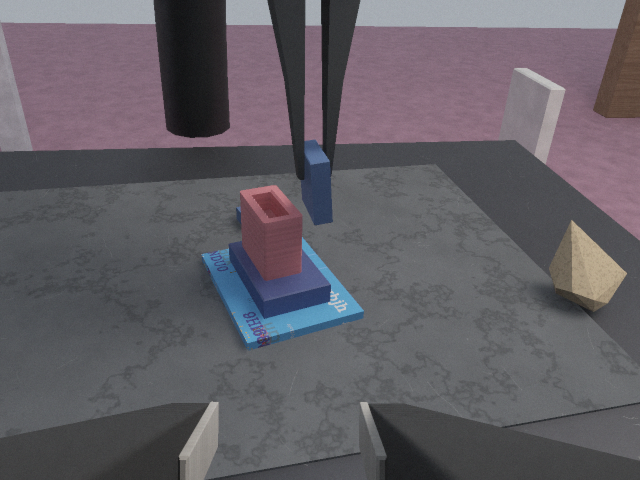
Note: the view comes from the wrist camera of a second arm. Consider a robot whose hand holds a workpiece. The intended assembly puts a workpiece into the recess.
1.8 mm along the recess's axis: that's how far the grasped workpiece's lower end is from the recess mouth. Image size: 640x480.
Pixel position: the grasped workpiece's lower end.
[317, 211]
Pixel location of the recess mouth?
[270, 203]
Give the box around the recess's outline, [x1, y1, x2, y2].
[251, 190, 290, 217]
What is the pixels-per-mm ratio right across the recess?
1.7
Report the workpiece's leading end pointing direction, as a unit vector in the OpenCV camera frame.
[0.05, 0.83, 0.55]
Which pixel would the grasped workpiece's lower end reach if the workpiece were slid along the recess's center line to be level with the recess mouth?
[316, 214]
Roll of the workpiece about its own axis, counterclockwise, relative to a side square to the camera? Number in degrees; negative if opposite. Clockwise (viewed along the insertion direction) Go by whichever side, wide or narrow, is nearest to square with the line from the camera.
12.1
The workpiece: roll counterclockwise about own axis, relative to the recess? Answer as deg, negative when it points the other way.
-10.9
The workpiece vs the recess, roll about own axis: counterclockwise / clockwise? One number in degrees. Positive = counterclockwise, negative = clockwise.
-10.9
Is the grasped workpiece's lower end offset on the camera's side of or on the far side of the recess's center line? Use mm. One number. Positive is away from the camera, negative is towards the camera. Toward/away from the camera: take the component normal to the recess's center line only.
-13
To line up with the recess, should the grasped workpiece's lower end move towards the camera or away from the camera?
away
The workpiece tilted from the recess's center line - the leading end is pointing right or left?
right
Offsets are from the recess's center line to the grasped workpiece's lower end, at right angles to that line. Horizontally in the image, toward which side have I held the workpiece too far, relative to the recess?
The right.
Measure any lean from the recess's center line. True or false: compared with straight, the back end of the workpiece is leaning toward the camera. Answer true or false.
true
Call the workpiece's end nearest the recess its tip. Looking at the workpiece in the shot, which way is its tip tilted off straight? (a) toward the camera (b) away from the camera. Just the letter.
b
